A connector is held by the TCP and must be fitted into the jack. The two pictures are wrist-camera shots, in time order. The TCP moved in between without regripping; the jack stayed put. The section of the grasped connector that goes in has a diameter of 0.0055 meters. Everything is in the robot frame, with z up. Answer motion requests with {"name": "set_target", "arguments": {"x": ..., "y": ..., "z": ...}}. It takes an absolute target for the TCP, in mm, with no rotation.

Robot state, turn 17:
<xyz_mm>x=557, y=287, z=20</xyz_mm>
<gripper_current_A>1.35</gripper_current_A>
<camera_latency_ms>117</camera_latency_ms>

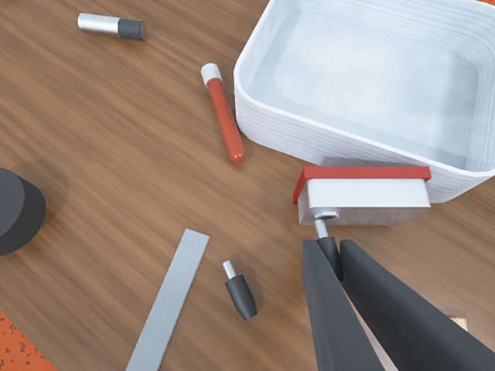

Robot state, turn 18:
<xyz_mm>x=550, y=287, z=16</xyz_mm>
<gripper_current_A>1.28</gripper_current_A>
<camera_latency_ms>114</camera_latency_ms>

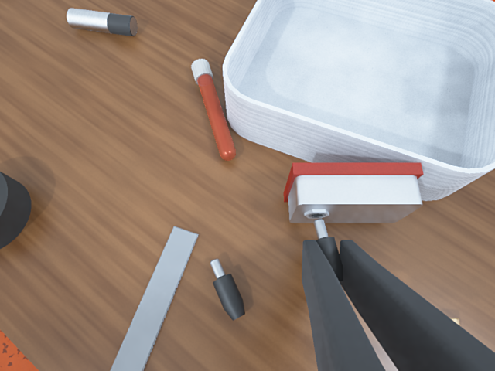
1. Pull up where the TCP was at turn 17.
x=557, y=287, z=20
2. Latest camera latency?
114 ms
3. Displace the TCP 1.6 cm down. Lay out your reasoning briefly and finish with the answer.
Now at x=550, y=287, z=16
Move by x=0, y=0, z=-16
x: 550 + 0 = 550
y: 287 + 0 = 287
z: 16 - 16 = 0
So: {"name": "set_target", "arguments": {"x": 550, "y": 287, "z": 0}}
